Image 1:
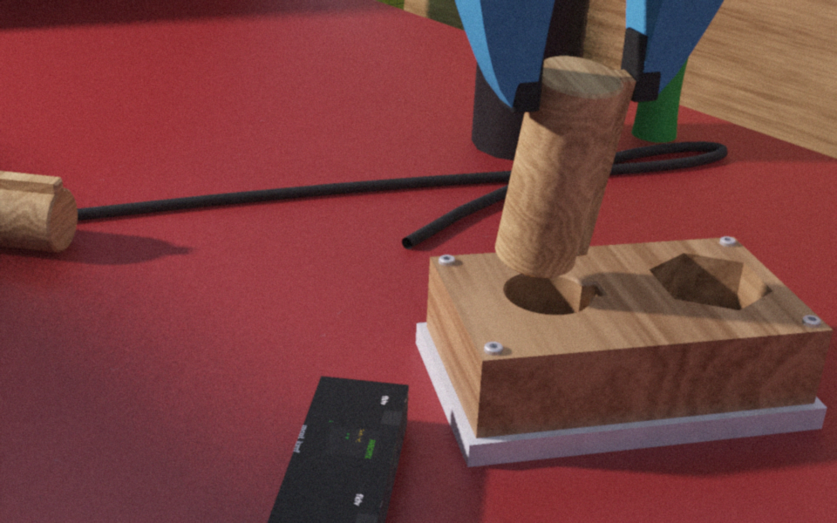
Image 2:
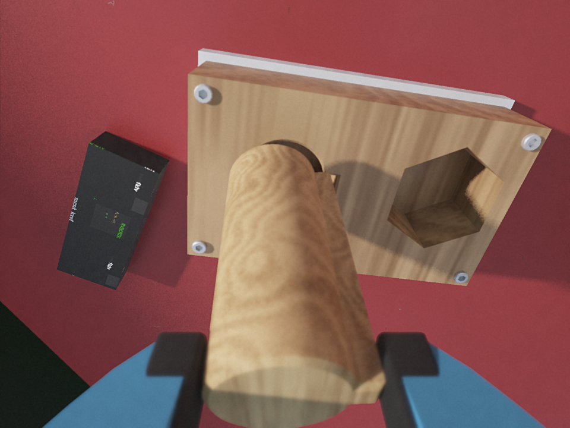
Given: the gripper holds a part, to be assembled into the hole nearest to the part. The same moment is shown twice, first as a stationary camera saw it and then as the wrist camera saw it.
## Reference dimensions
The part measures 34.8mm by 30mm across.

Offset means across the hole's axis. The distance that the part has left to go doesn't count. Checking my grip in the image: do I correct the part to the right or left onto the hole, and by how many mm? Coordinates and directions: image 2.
Right, 4.1 mm

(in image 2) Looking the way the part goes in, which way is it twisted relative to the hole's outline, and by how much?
Counterclockwise, 8°

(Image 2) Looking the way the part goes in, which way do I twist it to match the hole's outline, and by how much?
Clockwise, 8°

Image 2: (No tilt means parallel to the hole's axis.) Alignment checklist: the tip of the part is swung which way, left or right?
left

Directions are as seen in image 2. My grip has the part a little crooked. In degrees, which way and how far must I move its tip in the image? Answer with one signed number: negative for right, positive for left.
-3°

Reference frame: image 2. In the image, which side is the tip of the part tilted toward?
Left

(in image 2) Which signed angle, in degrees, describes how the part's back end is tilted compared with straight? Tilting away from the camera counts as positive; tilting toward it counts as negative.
+9°

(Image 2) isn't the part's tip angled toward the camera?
yes

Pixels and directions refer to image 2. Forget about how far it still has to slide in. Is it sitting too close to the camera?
Yes

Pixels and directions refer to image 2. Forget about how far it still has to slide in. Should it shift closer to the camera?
No
